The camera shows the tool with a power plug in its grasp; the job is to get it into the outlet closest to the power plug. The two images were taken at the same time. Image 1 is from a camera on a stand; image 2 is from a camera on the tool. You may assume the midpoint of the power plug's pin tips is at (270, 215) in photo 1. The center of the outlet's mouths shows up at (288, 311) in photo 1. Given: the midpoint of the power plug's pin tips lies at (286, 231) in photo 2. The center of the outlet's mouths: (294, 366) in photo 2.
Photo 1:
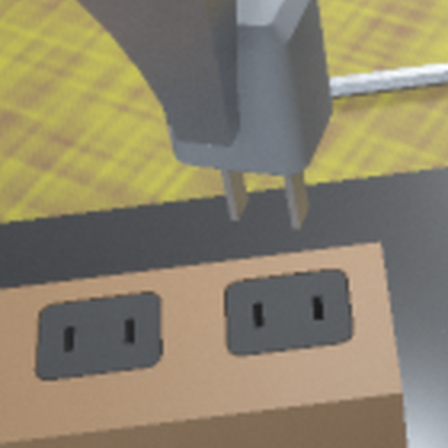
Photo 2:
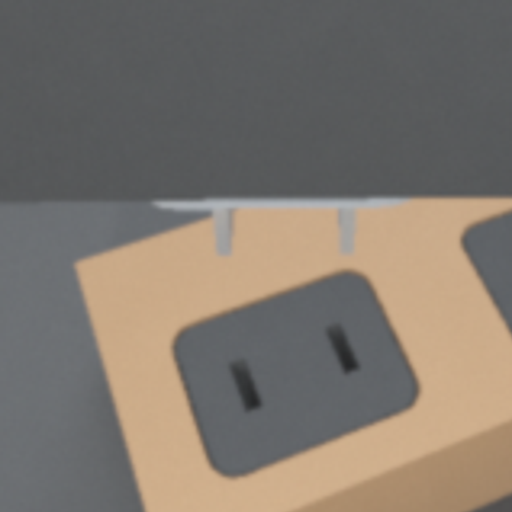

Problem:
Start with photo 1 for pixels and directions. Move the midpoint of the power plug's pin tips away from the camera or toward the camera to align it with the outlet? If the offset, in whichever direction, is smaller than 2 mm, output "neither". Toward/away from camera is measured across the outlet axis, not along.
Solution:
neither
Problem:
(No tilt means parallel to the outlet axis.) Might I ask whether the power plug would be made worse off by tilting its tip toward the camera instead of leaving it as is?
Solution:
Yes
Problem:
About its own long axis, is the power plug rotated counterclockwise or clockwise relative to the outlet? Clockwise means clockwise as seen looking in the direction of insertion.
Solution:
Clockwise
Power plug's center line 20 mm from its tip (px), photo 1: (255, 137)
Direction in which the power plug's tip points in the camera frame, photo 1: [0.10, 0.71, 0.70]
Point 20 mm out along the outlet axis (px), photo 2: (288, 277)
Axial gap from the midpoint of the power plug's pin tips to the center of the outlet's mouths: 0.0290 m
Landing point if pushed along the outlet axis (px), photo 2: (295, 366)
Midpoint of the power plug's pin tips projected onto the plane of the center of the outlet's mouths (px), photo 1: (287, 311)
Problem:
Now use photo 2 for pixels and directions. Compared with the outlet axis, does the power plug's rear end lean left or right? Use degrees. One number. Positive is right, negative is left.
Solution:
1.5
